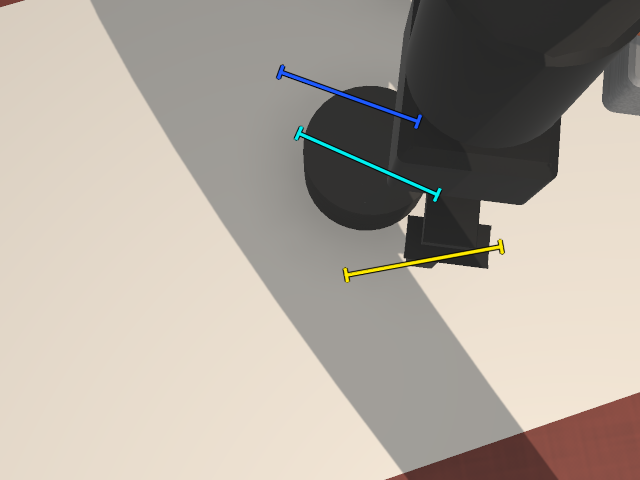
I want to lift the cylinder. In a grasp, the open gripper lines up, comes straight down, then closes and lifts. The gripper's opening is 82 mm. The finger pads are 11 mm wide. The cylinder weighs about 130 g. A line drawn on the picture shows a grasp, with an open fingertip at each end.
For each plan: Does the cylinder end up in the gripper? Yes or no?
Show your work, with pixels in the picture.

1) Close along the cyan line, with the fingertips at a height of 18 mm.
Open fingertips: [298, 133] and [437, 194]
Way in: clear.
The fingers overlap it by 20 mm from their tips.
Width at the pads: 68 mm
Once gripped, the pads press on it head-on.
Weight: about 130 g
Center of mass: [367, 160], 1 mm horizontally from the middle of where it's gripped
The pads can hold that.
Answer: Yes
